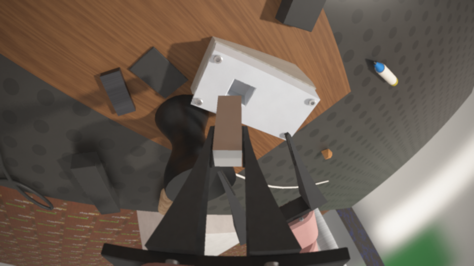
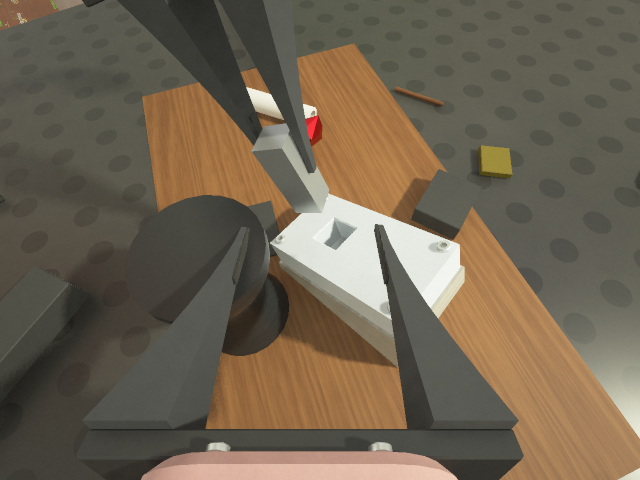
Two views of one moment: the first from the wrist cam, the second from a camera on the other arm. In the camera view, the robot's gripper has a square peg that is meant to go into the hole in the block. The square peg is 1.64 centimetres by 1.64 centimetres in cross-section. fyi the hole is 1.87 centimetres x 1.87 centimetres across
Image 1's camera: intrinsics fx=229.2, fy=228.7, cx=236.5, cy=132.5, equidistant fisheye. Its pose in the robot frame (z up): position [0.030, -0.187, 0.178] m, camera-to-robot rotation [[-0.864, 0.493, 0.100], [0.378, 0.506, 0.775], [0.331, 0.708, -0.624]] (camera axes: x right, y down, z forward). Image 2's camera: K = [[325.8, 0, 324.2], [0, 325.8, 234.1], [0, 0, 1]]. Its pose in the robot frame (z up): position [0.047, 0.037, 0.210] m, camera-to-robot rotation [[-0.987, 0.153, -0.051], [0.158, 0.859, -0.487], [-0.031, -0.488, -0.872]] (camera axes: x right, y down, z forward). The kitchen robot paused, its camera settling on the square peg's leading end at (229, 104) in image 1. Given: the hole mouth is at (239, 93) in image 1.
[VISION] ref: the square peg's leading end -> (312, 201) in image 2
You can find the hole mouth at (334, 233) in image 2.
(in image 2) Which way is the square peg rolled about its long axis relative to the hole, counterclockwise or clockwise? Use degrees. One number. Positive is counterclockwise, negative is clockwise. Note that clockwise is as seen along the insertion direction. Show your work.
Across its tip, its midline runs from (300, 201) to (325, 201)
Matched to the hole, that would run from (303, 196) to (322, 206)
So it's rolled about 25° counterclockwise
Answer: 25
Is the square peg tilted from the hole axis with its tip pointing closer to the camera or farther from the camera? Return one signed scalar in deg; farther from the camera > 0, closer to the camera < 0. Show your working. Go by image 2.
Tip at (312, 201)
30 mm back along its center line: (289, 164)
If it were straight, that would be at (293, 157)
The difference has a component of 4.0 px closer to the camera
At about 1.01 px/mm, that's 4.0 / 1.01 = 4.0 mm
Its tail end leans asin(4.0 / 30) = 8° that way, so its tip points farther from the camera
Answer: 8
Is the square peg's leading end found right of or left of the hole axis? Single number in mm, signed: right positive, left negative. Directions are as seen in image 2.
-4.3
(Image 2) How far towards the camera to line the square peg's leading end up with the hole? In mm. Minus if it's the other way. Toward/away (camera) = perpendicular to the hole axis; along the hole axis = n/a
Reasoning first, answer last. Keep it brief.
Image 2: tip at (312, 201), hole at (334, 233)
Image 1: tip at (229, 104), hole at (239, 93)
Let g be the gap along the axis, d the offset away from image 2's camera, and s the offset to the right in image 2
s ≈ -4.3 mm
In image 2 it looks 21.4 mm out along the axis: 0.72 g + 0.69 d + 0.01 s = 21.4
In image 1 it looks 8.0 mm out along the axis: 0.49 g - 0.73 d - 0.48 s = 8.0
Solving: g = 22.9 mm, d = 7.2 mm
Answer: 7.2
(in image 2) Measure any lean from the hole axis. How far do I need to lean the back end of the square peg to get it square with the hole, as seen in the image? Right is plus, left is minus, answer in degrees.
6°
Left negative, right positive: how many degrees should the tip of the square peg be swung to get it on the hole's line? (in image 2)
-6°
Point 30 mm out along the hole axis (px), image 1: (240, 113)
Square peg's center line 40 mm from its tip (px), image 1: (228, 147)
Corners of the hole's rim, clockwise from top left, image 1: (234, 79), (255, 88), (245, 105), (224, 97)
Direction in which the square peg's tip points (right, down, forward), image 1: [0.01, -0.75, 0.66]
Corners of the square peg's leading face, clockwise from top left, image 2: (304, 190), (329, 189), (322, 213), (296, 213)
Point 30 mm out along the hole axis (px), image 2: (318, 195)
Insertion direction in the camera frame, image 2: [0.30, 0.66, 0.69]
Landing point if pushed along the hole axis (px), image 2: (324, 228)
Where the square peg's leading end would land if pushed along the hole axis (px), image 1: (230, 89)
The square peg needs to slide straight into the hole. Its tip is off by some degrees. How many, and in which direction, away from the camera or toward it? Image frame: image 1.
9 degrees, toward the camera.
